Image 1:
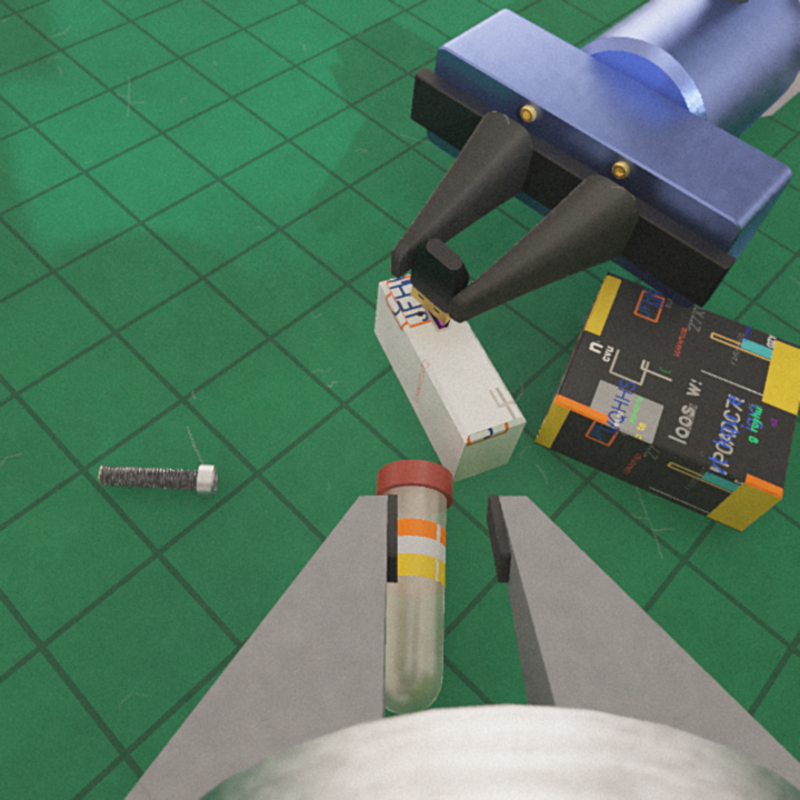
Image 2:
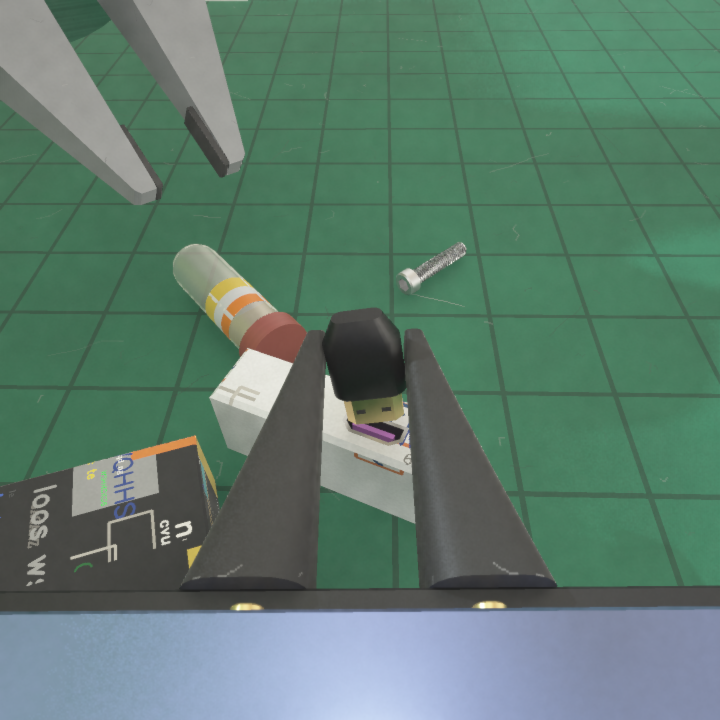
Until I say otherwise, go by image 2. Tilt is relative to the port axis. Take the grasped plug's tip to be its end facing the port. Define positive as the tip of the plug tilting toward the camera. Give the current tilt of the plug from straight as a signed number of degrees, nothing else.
11

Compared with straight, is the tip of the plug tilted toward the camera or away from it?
The tip is tilted 11° toward the camera.

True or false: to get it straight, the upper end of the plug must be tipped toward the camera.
True

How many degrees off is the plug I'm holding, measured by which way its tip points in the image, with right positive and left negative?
8°

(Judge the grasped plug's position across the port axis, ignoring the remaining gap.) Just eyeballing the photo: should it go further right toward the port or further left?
It should go further left.

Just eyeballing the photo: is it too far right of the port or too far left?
It's too far right.

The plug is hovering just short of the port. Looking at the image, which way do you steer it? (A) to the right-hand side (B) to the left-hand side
B

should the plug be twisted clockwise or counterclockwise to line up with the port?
clockwise

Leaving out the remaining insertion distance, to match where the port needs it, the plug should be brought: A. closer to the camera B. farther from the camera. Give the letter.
A

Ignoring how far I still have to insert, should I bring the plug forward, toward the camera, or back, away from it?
I should bring it forward.

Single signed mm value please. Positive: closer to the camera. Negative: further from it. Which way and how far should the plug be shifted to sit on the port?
1
